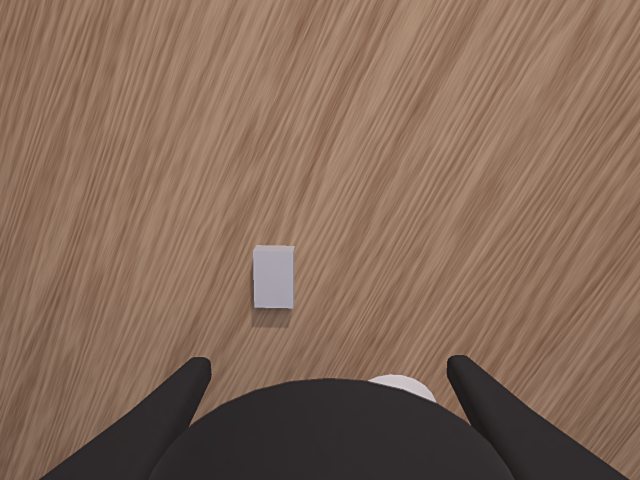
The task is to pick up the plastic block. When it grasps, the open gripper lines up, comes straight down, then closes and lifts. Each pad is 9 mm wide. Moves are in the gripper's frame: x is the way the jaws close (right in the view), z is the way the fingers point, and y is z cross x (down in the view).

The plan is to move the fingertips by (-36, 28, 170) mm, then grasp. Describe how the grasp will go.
It's held firmly, and lifts cleanly.
